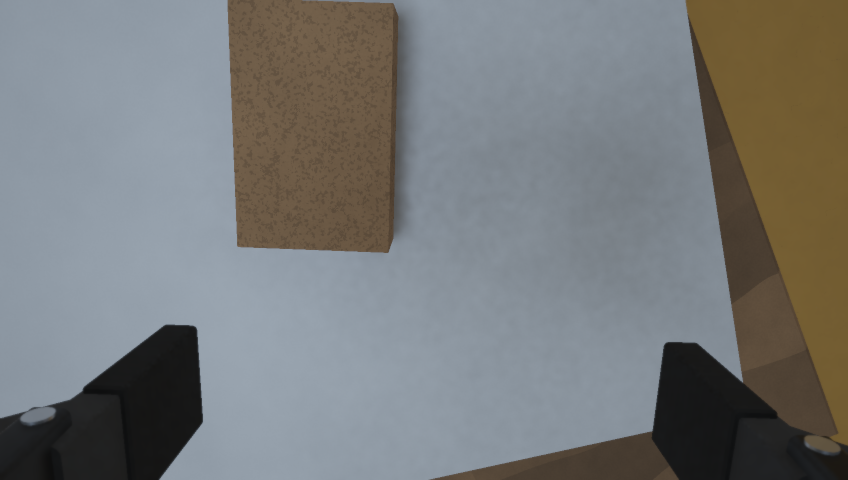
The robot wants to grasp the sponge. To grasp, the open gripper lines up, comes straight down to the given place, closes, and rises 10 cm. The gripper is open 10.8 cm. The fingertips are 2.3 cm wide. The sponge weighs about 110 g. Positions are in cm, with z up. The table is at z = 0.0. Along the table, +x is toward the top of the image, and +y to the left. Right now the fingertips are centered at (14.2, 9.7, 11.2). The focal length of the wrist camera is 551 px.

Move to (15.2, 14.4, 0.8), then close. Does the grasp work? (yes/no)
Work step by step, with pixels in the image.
Open fingertips: (190, 240) and (446, 248)
Their height above the table: 0.8 cm
Way in: clear.
The fingers overlap it by 1.8 cm from their tips.
Width at the pads: 5.8 cm
Once gripped, the pads press on it head-on.
Weight: about 110 g
Center of mass: (318, 130), 4.3 cm horizontally from the middle of where it's gripped
The pads can hold that.
Answer: yes

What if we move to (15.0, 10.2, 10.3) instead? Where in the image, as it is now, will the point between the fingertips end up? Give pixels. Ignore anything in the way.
(409, 339)

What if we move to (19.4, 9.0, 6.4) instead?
(453, 150)

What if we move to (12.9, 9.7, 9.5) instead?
(428, 400)

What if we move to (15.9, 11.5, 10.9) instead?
(350, 311)

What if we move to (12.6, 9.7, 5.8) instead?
(429, 354)

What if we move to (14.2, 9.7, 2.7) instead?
(430, 280)

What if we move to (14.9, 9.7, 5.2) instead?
(430, 281)

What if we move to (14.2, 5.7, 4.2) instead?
(541, 293)
